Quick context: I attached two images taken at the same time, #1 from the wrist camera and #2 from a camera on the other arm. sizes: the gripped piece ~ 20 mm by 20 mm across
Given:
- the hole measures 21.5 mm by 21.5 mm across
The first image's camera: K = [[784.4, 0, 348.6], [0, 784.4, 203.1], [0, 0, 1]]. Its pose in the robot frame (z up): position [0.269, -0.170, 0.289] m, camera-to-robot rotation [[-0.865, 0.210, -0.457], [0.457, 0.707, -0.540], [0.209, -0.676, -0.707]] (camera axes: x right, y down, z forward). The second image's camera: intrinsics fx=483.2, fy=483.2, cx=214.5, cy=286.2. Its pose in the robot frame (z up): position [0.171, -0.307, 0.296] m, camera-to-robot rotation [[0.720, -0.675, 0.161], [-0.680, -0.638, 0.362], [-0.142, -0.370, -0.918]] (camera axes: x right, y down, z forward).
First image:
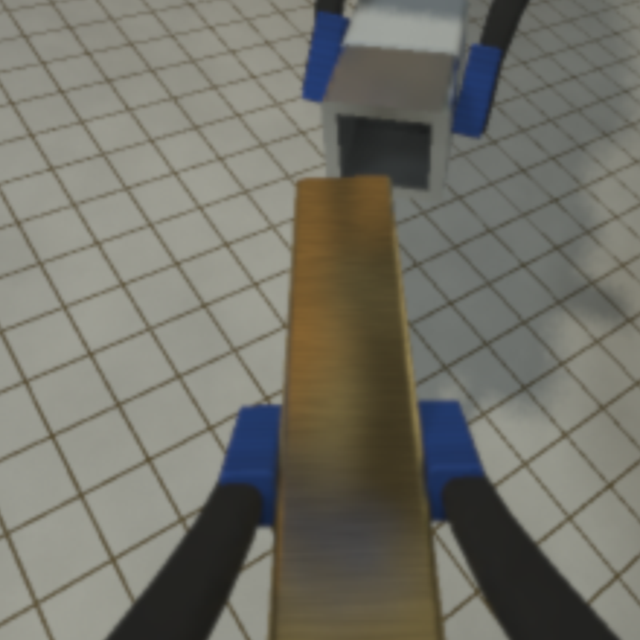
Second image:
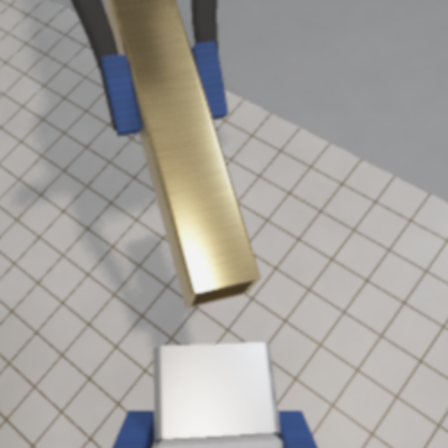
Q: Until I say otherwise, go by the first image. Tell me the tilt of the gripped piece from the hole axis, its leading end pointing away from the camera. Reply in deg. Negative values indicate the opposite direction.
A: 15

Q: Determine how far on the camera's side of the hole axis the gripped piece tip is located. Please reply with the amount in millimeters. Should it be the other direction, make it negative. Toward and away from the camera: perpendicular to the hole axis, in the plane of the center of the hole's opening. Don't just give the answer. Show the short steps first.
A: The first image: leading end at (344, 216), hole at (384, 153)
The second image: leading end at (221, 293), hole at (208, 363)
Let g be the gap along the axis, d the offset away from the first image's camera, and s the offset to the right in the first image
s ≈ -5.0 mm
In the first image it looks 15.0 mm out along the axis: 0.71 g + 0.71 d + 0.01 s = 15.0
In the second image it looks 19.2 mm out along the axis: 0.95 g - 0.3 d - 0.03 s = 19.2
Solving: g = 20.3 mm, d = 0.9 mm
Final answer: -0.9

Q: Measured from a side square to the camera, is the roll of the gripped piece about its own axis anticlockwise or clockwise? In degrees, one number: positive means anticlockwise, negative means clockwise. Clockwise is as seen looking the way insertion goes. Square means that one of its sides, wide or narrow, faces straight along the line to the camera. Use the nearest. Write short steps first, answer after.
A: Across its leading end, its midline runs from (297, 217) to (390, 214)
Square to the camera, that would run from (297, 217) to (390, 214)
So it's rolled about 0°
Final answer: 0

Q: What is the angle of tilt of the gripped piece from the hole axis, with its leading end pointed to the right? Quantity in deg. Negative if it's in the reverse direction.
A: -10

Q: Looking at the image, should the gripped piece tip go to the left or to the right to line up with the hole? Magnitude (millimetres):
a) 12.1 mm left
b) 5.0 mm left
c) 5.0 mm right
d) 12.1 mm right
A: c

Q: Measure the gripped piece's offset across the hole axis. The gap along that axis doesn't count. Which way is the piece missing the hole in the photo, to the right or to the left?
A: It's missing it to the left.

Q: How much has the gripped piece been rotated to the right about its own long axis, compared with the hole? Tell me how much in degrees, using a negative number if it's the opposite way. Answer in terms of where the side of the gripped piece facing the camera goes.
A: 0

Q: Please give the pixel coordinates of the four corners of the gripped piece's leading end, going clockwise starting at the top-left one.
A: (294, 178), (391, 175), (390, 251), (300, 254)

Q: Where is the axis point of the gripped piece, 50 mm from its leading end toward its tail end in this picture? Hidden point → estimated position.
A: (349, 395)

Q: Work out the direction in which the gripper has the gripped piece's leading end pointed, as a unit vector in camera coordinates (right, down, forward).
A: [-0.02, -0.57, 0.82]

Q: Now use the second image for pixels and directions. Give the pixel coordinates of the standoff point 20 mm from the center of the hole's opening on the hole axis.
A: (203, 295)

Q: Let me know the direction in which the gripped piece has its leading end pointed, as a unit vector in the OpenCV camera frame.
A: [0.27, 0.94, -0.20]

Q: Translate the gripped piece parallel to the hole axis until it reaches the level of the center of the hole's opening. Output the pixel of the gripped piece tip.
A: (227, 362)

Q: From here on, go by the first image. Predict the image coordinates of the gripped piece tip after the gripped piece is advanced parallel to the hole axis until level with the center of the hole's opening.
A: (362, 151)

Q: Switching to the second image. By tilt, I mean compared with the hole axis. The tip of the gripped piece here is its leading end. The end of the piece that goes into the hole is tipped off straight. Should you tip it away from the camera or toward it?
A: toward

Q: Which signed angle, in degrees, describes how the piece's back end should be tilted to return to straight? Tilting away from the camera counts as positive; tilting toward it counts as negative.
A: +15°

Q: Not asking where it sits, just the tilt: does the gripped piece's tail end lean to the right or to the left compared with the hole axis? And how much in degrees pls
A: left, 11°

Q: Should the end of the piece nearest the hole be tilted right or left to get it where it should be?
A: left
